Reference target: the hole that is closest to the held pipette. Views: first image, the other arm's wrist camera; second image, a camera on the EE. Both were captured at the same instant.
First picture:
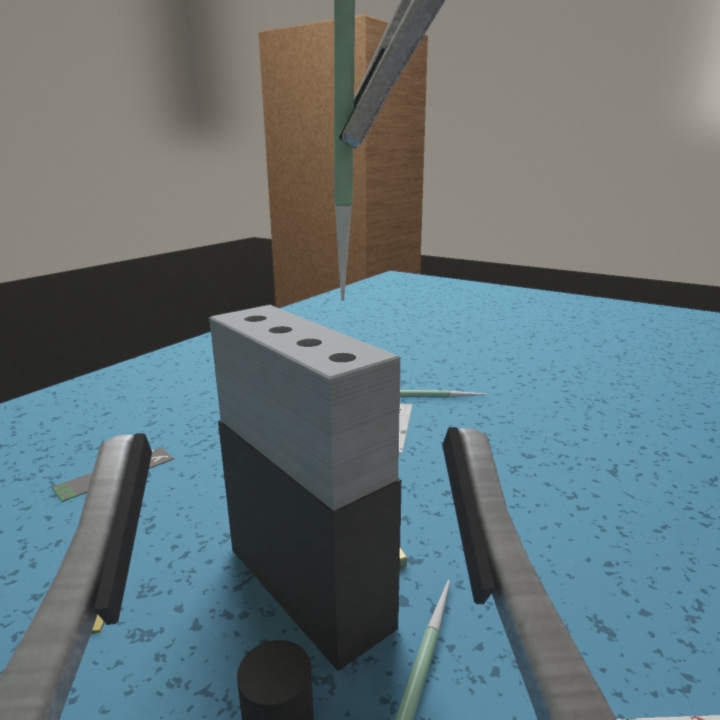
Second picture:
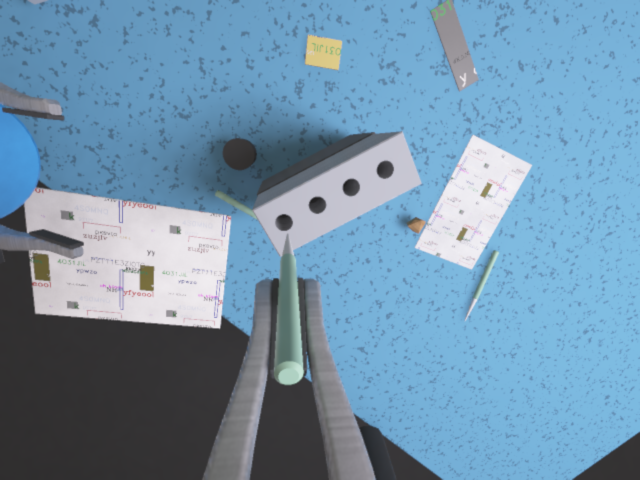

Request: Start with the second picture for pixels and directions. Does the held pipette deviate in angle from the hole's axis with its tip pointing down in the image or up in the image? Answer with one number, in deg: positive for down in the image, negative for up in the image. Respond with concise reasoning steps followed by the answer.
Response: Tip at [287, 234]
50 mm back along its center line: [288, 275]
If it were straight, that would be at [291, 272]
The difference has a component of 2.6 px down in the image
At about 2.41 px/mm, that's 2.6 / 2.41 = 1.1 mm
Its rear end leans asin(1.1 / 50) = 1° that way, so its tip points up in the image
Answer: -1

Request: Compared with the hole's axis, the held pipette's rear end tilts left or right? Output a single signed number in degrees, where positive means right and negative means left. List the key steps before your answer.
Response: Tip at [287, 234]
50 mm back along its center line: [288, 275]
If it were straight, that would be at [291, 272]
The difference has a component of 3.0 px left
At about 2.65 px/mm, that's 3.0 / 2.65 = 1.1 mm
Its rear end leans asin(1.1 / 50) = 1° that way, so its tip points right
Answer: -1

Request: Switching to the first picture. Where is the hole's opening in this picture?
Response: [342, 357]

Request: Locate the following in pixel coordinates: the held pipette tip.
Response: [342, 300]

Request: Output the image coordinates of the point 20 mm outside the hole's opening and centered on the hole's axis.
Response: [341, 307]

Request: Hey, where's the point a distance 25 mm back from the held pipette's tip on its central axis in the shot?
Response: [343, 233]

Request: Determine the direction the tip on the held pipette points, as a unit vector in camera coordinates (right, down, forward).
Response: [-0.02, 0.93, 0.37]

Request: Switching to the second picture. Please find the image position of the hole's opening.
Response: [284, 222]

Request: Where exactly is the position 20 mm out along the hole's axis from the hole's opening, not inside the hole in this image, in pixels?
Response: [284, 231]

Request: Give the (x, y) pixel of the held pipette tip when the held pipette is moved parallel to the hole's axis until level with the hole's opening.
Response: [287, 223]

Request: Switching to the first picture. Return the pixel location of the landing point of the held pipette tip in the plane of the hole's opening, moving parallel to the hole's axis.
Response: [343, 355]

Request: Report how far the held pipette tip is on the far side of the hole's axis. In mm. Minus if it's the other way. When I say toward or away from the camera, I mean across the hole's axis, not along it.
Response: 1.9
